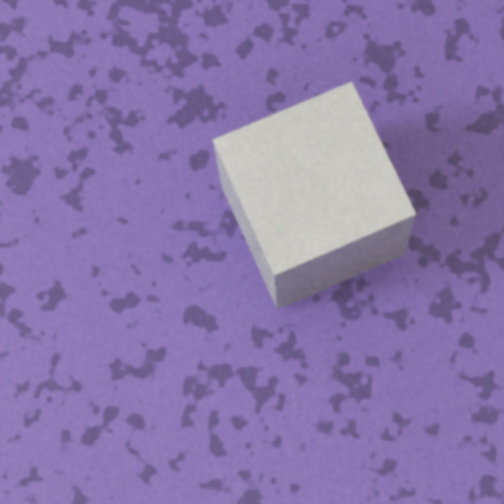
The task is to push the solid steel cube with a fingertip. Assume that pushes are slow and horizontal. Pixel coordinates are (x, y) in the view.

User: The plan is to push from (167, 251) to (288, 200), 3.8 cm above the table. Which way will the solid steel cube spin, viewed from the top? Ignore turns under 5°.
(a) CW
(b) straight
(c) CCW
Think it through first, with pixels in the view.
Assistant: In the view, it goes mostly right.
The center of mass is at (313, 199). Projected to the push's height, it's at (313, 188).
The push's line passes through the center of mass.
Pushing right, through the center of mass, slides it with almost no turn.
Answer: b
